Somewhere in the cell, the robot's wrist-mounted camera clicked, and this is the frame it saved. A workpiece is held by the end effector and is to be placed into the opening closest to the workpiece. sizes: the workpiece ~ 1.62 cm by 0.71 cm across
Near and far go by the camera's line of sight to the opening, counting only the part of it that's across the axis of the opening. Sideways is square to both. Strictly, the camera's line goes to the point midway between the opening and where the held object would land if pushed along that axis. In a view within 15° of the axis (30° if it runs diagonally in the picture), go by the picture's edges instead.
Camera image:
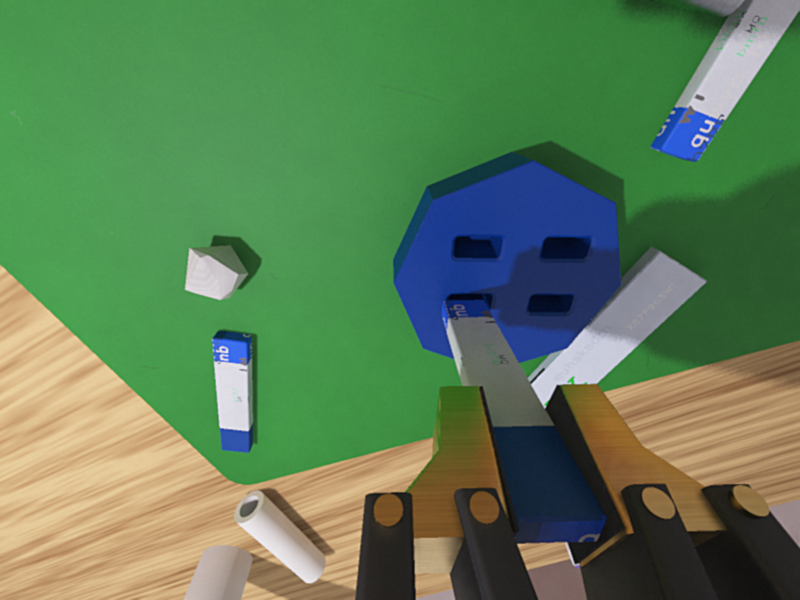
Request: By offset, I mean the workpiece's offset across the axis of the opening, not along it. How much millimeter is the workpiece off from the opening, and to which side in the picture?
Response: 3 mm to the left

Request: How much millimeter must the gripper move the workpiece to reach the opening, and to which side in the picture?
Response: 3 mm to the right

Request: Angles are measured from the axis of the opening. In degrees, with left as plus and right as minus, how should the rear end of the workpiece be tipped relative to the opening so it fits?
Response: +2°

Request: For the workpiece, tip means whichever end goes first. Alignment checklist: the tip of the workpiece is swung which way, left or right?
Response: left

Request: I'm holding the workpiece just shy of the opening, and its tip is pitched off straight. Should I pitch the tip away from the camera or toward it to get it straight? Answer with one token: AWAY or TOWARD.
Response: TOWARD

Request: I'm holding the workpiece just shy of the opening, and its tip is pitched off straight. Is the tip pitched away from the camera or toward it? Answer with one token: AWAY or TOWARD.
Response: AWAY

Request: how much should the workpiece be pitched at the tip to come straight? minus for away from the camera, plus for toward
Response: +3°
